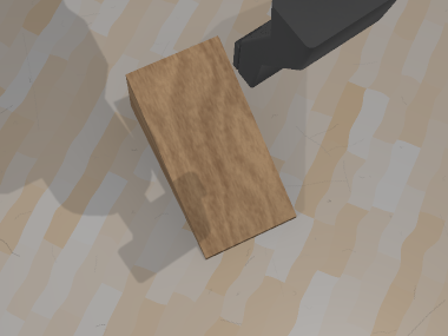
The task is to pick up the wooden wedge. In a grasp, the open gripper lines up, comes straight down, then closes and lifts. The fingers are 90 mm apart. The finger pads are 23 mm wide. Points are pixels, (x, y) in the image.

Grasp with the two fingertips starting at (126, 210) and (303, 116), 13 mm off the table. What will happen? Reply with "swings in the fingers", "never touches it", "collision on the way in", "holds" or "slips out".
holds
